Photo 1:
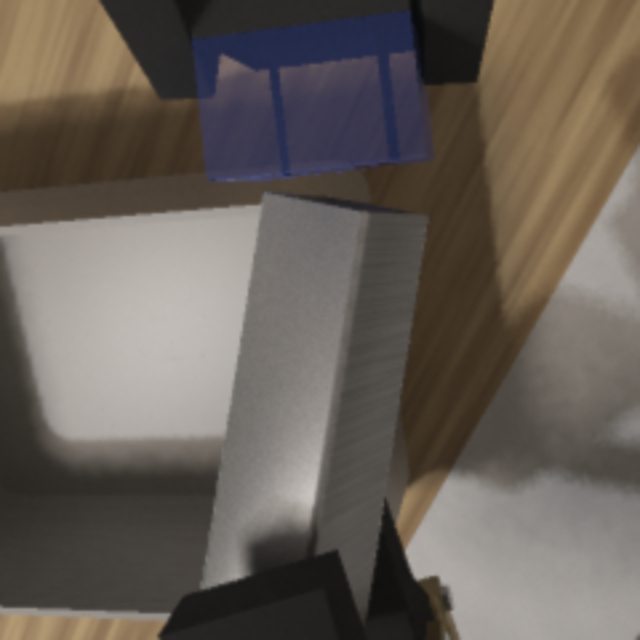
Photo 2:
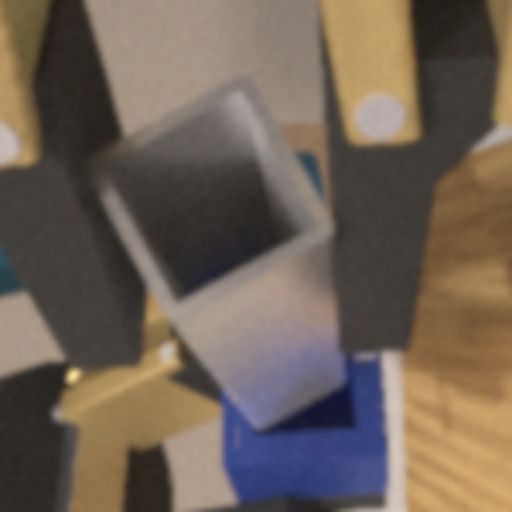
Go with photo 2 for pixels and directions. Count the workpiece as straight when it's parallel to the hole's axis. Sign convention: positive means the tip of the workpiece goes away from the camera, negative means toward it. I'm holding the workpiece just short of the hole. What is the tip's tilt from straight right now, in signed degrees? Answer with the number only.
15

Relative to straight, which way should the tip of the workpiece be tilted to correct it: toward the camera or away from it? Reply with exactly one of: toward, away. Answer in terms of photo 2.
toward

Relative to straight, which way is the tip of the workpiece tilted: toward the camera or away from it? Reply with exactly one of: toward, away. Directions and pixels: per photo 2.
away

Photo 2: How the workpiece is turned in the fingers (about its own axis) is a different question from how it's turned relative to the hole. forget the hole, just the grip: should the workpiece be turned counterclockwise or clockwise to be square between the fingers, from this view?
clockwise

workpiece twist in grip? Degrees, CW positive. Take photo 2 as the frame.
-26°

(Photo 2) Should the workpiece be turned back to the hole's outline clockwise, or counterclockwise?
clockwise

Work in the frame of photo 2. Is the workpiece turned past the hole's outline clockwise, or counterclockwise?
counterclockwise

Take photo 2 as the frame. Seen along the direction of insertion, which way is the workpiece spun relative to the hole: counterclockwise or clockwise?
It's spun counterclockwise.

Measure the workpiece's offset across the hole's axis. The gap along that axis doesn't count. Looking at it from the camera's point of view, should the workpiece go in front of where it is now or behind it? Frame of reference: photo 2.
front

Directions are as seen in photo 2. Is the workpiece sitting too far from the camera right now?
Yes

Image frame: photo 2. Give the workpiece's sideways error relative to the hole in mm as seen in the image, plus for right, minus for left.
-4 mm

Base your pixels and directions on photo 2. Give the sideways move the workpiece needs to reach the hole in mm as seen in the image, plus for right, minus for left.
+4 mm
